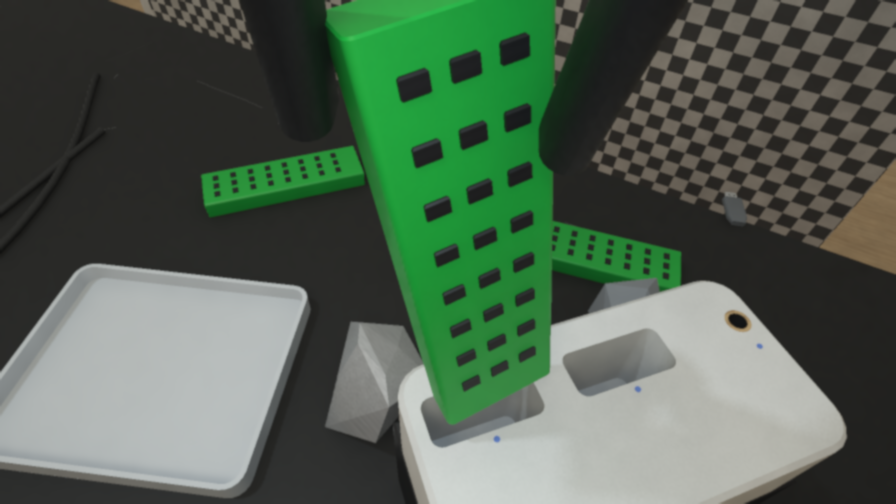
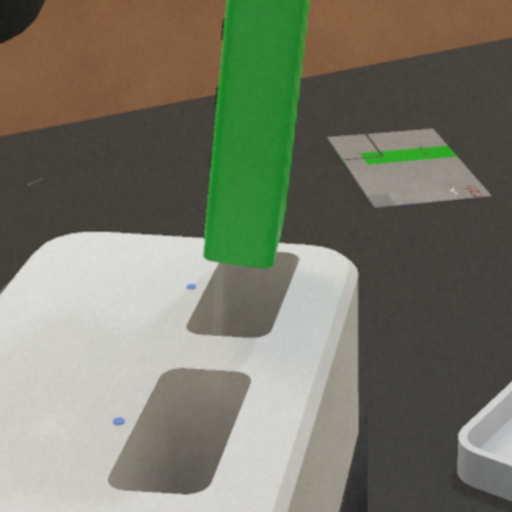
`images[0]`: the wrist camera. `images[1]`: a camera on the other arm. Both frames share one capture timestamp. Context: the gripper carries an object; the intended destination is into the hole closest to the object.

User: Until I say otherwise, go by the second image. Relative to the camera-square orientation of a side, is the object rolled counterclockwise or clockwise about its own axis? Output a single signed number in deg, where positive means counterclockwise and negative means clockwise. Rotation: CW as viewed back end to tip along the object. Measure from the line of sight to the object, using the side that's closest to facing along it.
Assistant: -3
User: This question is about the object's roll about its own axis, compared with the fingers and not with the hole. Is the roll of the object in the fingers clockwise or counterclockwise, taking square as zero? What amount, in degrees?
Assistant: counterclockwise, 29 degrees
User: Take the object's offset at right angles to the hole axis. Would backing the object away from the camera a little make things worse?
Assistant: No
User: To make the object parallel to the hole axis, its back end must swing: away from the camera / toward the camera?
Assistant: toward
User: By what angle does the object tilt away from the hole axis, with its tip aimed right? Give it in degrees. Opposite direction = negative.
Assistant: -8
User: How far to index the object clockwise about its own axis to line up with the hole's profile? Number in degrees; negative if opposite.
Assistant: +6
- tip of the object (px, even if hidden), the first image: [491, 382]
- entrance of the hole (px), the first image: [482, 406]
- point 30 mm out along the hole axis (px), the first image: [492, 358]
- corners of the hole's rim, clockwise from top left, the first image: [417, 401], [525, 366], [548, 411], [434, 451]
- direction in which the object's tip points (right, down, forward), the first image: [0.13, 0.70, 0.71]
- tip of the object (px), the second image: [245, 236]
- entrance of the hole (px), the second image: [245, 290]
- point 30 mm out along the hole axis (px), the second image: [238, 150]
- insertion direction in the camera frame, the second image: [-0.05, 0.87, 0.50]
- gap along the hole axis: 13 mm
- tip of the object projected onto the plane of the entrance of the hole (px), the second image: [248, 295]
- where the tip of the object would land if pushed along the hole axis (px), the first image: [487, 401]
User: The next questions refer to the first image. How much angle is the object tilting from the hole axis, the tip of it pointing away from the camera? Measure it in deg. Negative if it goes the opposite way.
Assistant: -1
